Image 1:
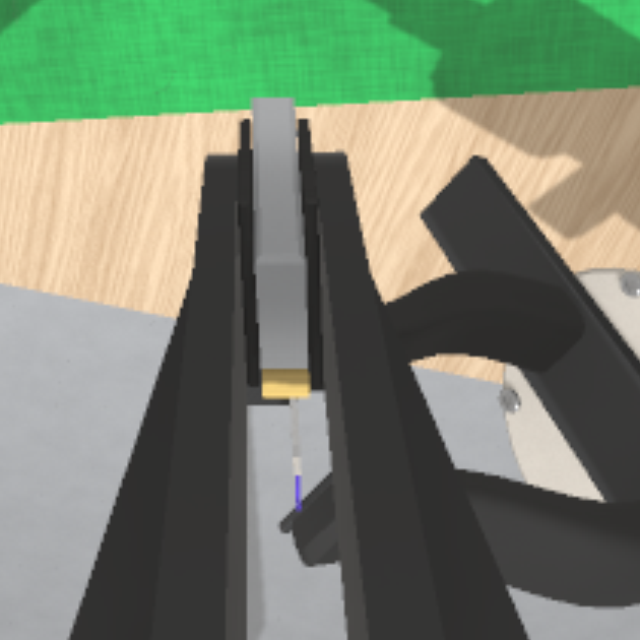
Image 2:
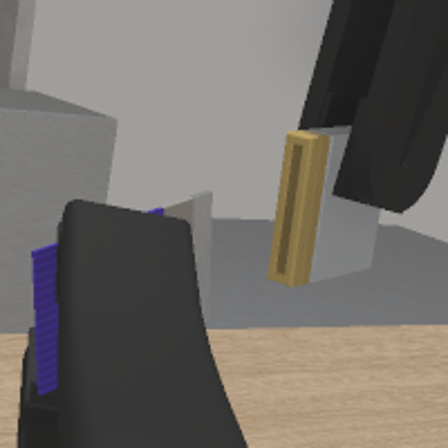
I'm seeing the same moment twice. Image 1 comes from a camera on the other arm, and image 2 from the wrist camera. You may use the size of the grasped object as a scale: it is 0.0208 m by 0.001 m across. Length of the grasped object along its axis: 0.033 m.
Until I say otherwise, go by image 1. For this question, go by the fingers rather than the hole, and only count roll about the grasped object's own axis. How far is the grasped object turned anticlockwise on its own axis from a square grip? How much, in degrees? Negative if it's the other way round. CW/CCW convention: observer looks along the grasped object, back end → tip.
22
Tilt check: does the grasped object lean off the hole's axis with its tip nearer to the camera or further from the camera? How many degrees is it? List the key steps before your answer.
Tip at (291, 366)
30 mm back along its center line: (295, 456)
If it were straight, that would be at (296, 485)
The difference has a component of 27.6 px further from the camera
At about 6.47 px/mm, that's 27.6 / 6.47 = 4.3 mm
Its back end leans asin(4.3 / 30) = 8° that way, so its tip points nearer to the camera
Answer: Nearer, 8°
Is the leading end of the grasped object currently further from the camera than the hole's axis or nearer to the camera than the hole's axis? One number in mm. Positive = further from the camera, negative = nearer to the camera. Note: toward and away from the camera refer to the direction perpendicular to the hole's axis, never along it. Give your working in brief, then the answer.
Image 1: tip at (291, 366), hole at (281, 304)
Image 2: tip at (208, 256), hole at (287, 210)
Let g be the gap along the axis, d the offset away from image 1's camera, and s the offset to the right in image 1
s ≈ 1.0 mm
In image 1 it looks 7.9 mm out along the axis: 0.6 g - 0.8 d = 7.9
In image 2 it looks 12.7 mm out along the axis: 0.62 g + 0.29 d - 0.73 s = 12.7
Solving: g = 19.5 mm, d = 4.7 mm
Answer: 4.7
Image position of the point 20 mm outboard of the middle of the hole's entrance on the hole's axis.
(286, 400)
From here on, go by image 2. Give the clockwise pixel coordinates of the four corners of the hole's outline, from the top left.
(292, 144), (301, 146), (283, 275), (274, 271)
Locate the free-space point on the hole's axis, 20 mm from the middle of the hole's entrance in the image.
(205, 224)
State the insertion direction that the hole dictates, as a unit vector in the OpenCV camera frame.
[0.74, -0.12, 0.66]
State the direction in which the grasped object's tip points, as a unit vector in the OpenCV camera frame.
[0.74, -0.25, 0.62]
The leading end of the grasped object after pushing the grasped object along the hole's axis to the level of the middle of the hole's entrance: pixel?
(288, 239)
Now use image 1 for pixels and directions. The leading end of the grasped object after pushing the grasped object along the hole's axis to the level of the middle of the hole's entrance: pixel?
(288, 273)
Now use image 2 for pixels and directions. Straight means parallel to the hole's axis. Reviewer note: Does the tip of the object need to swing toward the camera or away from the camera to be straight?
The tip needs to swing 3° away from the camera.
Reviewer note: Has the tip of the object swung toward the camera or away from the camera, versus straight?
The tip has swung 3° toward the camera.
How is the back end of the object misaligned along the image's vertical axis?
Tilted down
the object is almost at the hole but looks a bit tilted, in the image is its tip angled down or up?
its tip is angled up.
